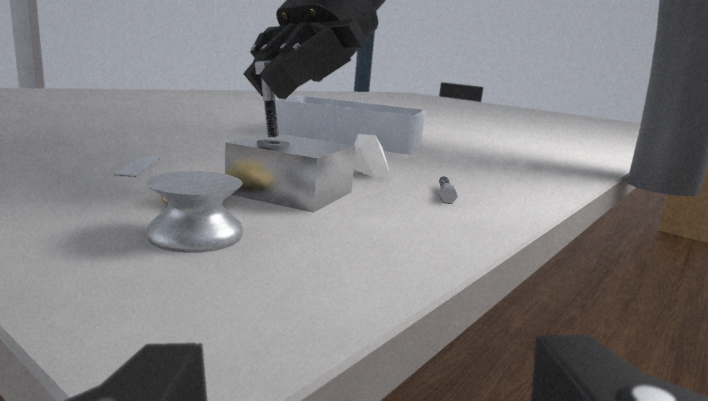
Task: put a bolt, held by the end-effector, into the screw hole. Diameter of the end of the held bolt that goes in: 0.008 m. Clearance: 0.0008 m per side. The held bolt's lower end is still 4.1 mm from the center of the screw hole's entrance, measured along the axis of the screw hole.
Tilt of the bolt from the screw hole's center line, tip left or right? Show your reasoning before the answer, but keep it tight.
Tip at [273, 136]
30 mm back along its center line: [268, 90]
If it were straight, that would be at [275, 90]
The difference has a component of 6.8 px left
At about 1.56 px/mm, that's 6.8 / 1.56 = 4.4 mm
Its top leans asin(4.4 / 30) = 8° that way, so its tip points right
So: Right
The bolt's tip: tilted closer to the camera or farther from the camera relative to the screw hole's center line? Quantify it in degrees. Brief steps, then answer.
If it were straight, the bolt would be seen about 81° from end-on
It's seen about 80° from end-on
Its top leans 81 - 80 = 1° closer to the camera, so its tip points farther from the camera
So: Farther, 1°
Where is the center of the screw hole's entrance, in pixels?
[273, 142]
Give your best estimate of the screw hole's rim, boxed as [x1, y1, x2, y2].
[266, 141, 280, 143]
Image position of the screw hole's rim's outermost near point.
[273, 143]
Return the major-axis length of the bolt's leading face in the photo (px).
12 px
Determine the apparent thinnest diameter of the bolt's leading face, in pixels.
2 px
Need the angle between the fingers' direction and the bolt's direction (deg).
53°
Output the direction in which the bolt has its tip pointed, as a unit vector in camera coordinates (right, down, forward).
[0.05, 0.94, 0.33]
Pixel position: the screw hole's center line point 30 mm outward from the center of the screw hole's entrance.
[275, 97]
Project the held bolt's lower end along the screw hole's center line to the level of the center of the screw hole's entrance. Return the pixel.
[273, 142]
